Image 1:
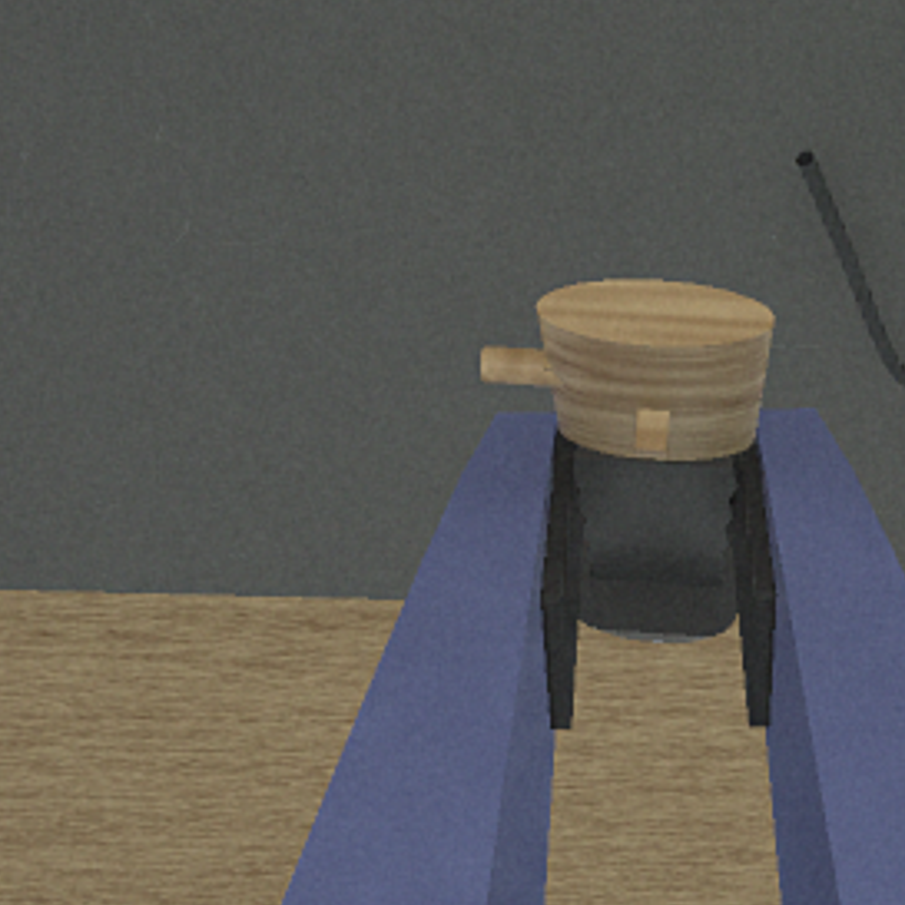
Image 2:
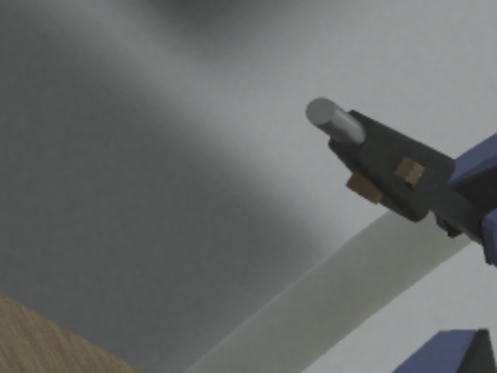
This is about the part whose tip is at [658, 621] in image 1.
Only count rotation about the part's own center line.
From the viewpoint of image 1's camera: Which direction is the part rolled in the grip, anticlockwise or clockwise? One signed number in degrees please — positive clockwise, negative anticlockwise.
5
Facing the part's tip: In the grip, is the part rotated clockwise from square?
No
